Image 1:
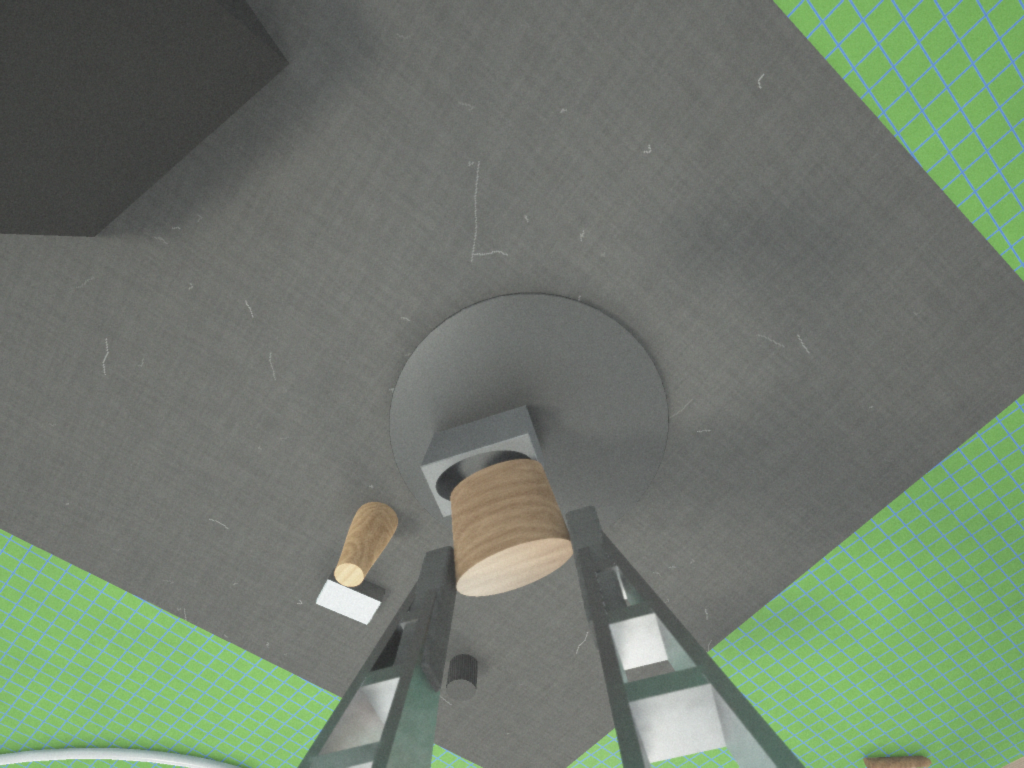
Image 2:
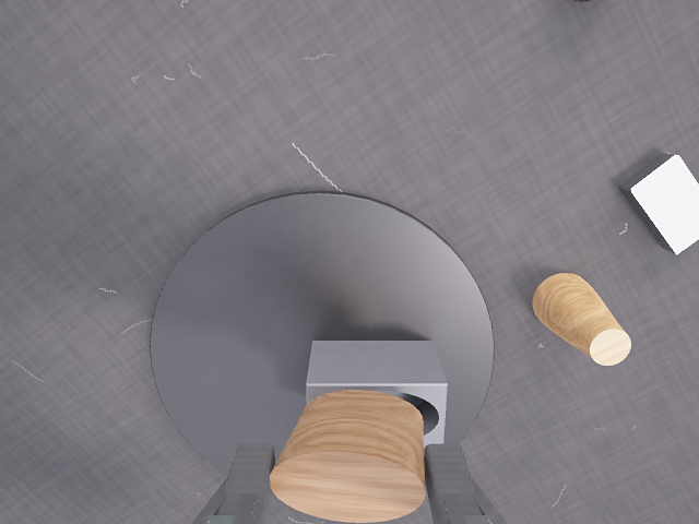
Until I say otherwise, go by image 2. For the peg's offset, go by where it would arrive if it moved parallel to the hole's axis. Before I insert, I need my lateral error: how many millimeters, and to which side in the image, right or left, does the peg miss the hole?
4 mm, left

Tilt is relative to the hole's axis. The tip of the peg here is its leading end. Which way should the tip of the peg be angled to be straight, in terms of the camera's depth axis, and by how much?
Toward the camera, 11°

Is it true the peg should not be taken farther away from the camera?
No

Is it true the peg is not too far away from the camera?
Yes

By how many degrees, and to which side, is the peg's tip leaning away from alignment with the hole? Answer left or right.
7 degrees, right
